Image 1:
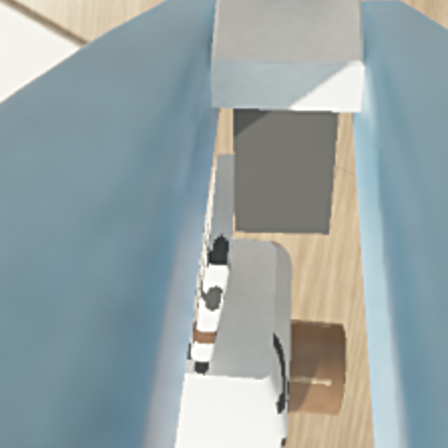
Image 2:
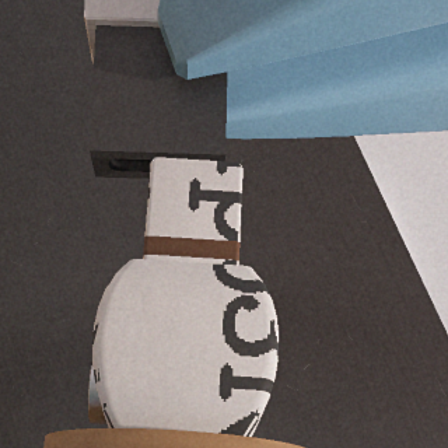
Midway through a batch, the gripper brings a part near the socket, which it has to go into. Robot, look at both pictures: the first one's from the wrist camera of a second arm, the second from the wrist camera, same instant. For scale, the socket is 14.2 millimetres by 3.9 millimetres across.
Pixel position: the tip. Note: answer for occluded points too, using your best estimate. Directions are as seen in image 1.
x=223, y=207
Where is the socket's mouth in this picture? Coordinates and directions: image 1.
x=284, y=146
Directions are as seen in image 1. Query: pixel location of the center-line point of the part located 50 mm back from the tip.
x=182, y=430
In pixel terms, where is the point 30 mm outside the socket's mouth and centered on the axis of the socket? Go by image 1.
x=279, y=310
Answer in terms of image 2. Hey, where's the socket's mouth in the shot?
x=158, y=166
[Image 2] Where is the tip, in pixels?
x=197, y=164
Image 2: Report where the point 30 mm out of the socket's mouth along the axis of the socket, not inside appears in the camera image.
x=151, y=372
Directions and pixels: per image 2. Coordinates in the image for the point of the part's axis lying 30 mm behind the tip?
x=183, y=375
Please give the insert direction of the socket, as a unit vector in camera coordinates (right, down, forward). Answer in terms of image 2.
[0.03, -0.99, 0.16]
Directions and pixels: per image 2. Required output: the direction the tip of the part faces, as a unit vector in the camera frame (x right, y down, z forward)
[0.06, -0.96, 0.28]
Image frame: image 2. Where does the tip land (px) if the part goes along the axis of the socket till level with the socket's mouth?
x=197, y=149
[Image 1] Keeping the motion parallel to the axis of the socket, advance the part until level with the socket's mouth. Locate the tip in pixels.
x=222, y=194
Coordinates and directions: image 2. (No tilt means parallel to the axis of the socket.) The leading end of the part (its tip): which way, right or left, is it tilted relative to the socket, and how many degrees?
Right, 2°
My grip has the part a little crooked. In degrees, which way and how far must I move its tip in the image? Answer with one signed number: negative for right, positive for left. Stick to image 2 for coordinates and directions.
2°
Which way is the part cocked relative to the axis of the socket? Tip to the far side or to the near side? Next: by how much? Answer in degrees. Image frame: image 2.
far side, 7°
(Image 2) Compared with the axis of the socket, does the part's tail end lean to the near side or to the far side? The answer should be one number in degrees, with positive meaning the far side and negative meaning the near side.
-7
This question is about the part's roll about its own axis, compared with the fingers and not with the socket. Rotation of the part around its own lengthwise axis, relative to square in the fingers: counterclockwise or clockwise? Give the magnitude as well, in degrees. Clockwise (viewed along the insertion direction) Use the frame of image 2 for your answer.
0°
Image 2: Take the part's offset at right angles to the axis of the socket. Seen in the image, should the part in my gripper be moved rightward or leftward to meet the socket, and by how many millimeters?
Leftward, 5.4 mm
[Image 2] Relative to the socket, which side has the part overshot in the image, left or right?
Right
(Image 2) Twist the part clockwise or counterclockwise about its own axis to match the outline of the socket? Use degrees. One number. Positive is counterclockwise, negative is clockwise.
0
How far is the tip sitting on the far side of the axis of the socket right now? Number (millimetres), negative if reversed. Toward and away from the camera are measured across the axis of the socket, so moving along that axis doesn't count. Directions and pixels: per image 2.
-5.6
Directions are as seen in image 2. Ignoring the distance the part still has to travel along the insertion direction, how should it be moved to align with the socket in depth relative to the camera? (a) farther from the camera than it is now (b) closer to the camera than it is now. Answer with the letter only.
a
